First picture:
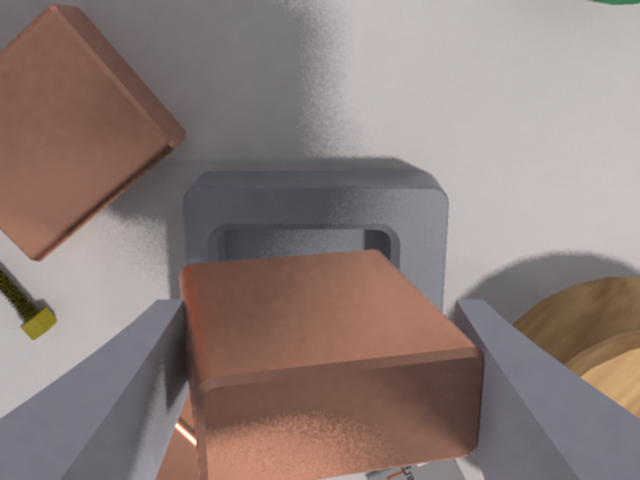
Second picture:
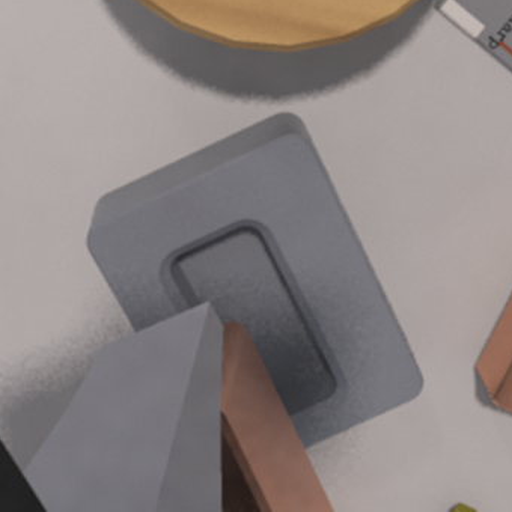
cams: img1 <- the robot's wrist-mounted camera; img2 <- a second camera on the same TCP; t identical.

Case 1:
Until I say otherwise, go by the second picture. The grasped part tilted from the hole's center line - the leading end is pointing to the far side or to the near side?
Far side
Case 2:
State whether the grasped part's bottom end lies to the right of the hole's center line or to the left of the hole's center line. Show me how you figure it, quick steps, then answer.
Leading end at (244, 442), hole at (256, 333)
Gap along the axis ≈ 29.3 mm
Pushed straight in, it lands at (237, 357)
Its miss has a component of 21.3 px left
Scale that way ≈ 5.27 px/mm
Offset = 21.3 / 5.27 = 4.0 mm
Answer: Left
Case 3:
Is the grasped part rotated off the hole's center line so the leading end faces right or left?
Right
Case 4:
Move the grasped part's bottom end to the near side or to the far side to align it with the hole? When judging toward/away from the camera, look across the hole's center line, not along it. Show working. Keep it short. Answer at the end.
The second picture: leading end at (244, 442), hole at (256, 333)
The first picture: leading end at (285, 297), hole at (304, 270)
Let g be the gap along the axis, d the offset away from the second picture's camera, and s the offset to the right in the second picture
s ≈ -4.0 mm
In the second picture it looks 17.2 mm out along the axis: 0.45 g + 0.89 d + 0.02 s = 17.2
In the first picture it looks -3.2 mm across the axis (right is positive): -0.96 d - 0.27 s = -3.2
Solving: g = 29.6 mm, d = 4.5 mm
Answer: Near side
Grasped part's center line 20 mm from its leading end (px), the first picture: (308, 342)
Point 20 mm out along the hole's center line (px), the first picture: (301, 304)
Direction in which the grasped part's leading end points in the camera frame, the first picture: [-0.24, -0.29, 0.93]
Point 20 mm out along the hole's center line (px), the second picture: (263, 387)
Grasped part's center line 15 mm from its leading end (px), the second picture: (238, 478)
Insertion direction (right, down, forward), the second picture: [-0.10, -0.29, 0.95]
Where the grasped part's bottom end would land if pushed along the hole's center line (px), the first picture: (291, 248)
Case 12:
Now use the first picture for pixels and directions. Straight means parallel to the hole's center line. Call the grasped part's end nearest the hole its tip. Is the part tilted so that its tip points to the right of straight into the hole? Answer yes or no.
no
